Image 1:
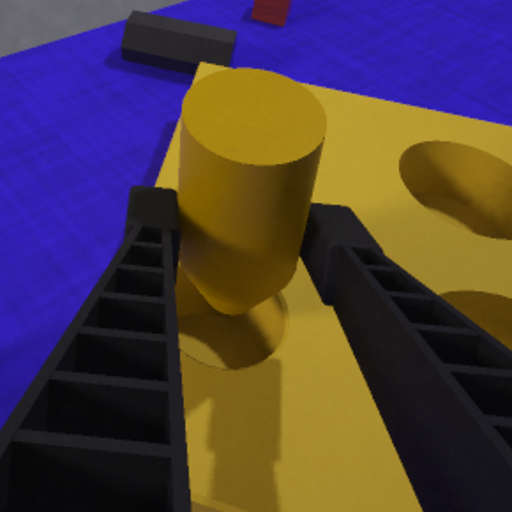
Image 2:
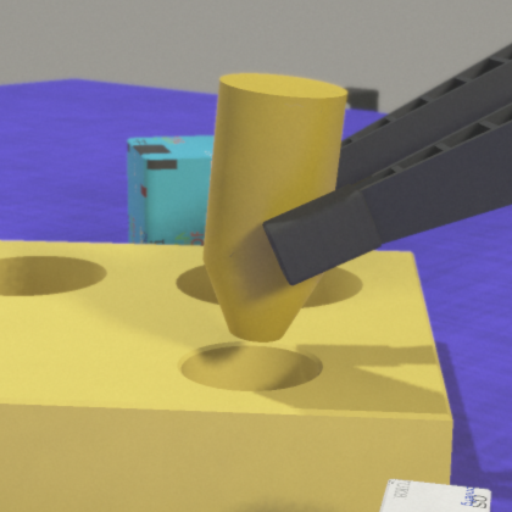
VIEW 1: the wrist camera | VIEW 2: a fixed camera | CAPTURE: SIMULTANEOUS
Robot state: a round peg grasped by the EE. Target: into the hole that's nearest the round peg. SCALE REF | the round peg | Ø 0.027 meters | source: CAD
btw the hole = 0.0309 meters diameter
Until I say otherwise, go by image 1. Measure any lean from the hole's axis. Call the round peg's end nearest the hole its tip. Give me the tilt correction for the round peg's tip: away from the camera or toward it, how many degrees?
Toward the camera, 5.6°

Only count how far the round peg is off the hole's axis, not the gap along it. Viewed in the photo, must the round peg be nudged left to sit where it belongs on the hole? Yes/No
Yes

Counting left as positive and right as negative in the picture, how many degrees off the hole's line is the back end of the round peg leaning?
2.7°

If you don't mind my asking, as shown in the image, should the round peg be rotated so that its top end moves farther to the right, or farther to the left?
Its top end should move 2.7° farther to the right.

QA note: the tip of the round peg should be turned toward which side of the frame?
Left

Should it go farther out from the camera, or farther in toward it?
Farther out from the camera, 1 mm.
